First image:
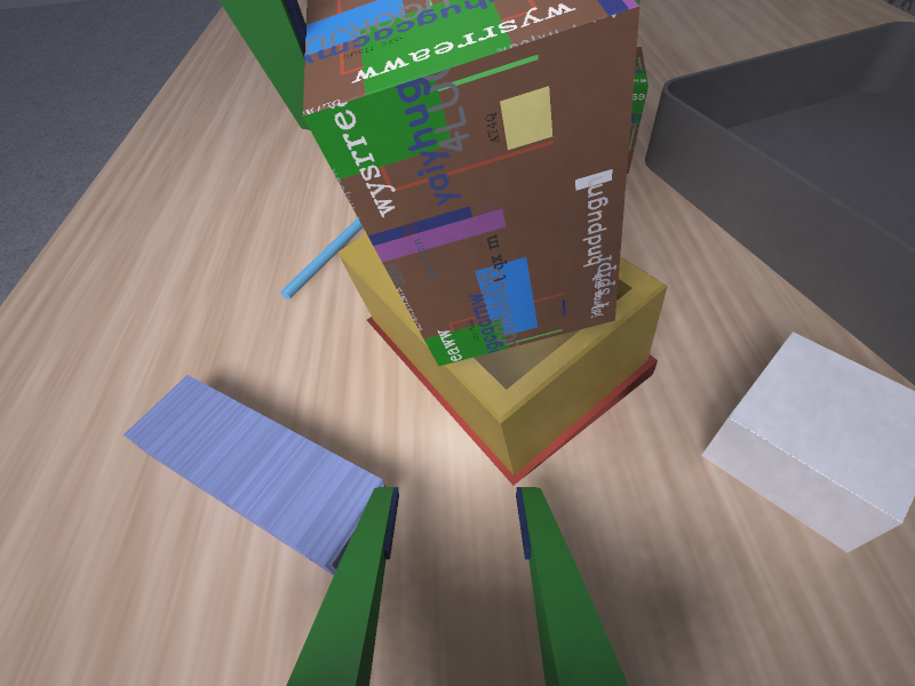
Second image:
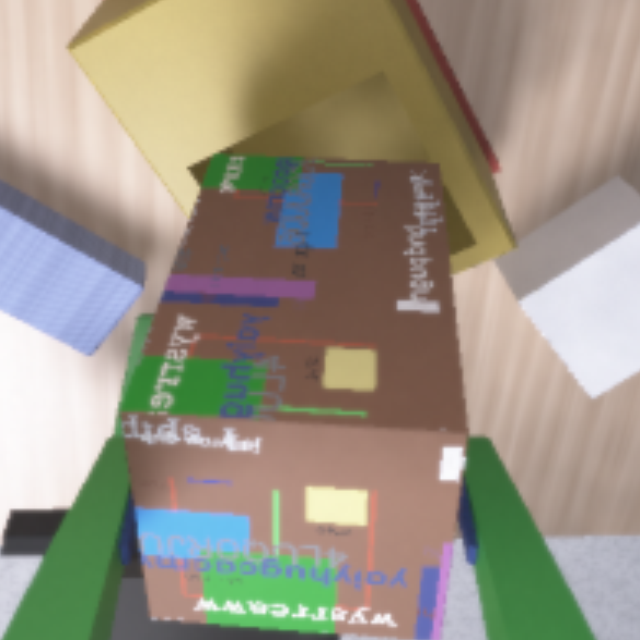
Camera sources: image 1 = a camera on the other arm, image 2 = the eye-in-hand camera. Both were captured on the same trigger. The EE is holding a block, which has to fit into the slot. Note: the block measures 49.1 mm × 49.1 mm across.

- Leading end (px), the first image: (506, 277)
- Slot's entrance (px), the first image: (514, 290)
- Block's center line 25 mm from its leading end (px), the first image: (492, 216)
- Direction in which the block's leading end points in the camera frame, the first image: [0.23, 0.52, 0.83]
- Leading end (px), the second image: (323, 250)
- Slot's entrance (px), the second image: (334, 206)
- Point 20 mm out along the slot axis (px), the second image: (334, 252)
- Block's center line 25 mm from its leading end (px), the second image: (316, 319)
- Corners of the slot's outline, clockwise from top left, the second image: (186, 167), (383, 70), (477, 244), (293, 322)
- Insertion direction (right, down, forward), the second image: [0.03, -0.48, 0.88]
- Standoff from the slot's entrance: 0.0122 m
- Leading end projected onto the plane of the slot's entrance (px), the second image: (324, 222)
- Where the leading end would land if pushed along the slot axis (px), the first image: (509, 302)
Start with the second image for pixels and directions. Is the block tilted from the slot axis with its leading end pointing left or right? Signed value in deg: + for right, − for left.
3.1
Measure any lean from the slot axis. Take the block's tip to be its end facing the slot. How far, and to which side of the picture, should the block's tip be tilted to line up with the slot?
3.1° to the left
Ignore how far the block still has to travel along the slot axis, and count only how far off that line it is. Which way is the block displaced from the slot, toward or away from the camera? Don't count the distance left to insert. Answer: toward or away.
away
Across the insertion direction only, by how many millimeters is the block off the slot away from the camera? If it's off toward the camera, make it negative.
+4.6 mm
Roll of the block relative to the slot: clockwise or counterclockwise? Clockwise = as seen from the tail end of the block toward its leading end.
Clockwise
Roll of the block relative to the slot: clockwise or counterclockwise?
Clockwise
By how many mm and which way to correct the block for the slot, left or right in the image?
2.5 mm right
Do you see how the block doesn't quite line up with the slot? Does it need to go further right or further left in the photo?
It needs to go further right.
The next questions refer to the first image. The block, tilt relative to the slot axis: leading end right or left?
Right
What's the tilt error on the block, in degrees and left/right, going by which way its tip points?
2.8° right
